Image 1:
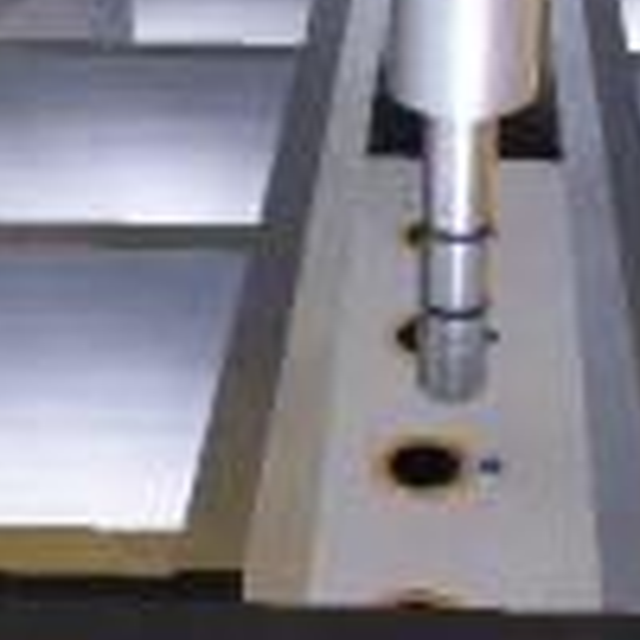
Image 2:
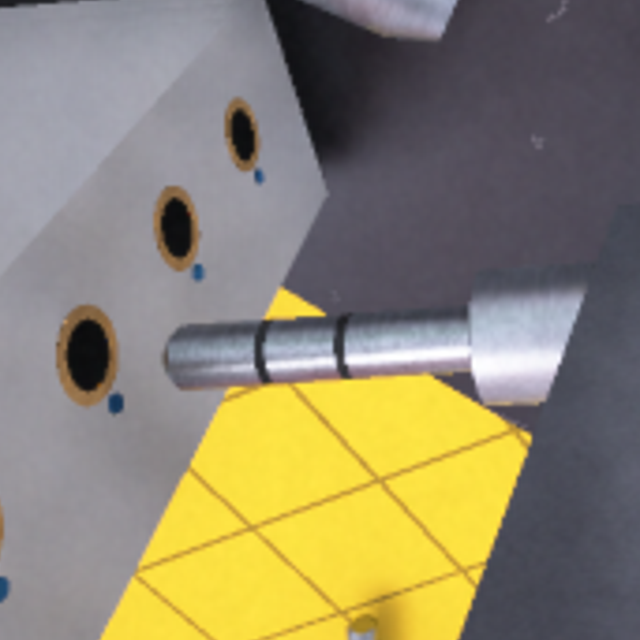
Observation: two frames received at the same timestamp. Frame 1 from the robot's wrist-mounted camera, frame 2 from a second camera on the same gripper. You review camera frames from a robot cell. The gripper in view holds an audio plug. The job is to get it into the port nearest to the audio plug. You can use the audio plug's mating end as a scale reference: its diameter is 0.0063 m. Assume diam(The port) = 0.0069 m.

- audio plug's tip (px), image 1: [450, 390]
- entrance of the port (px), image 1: [423, 465]
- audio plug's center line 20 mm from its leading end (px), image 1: [457, 190]
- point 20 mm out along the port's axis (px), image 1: [426, 267]
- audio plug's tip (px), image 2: [175, 358]
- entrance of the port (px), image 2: [88, 355]
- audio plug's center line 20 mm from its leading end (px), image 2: [382, 344]
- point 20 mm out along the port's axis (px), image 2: [299, 337]
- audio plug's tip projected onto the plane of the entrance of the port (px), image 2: [104, 364]
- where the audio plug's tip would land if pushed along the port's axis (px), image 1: [448, 457]

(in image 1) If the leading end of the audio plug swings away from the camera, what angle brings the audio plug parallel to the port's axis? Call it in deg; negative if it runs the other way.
0
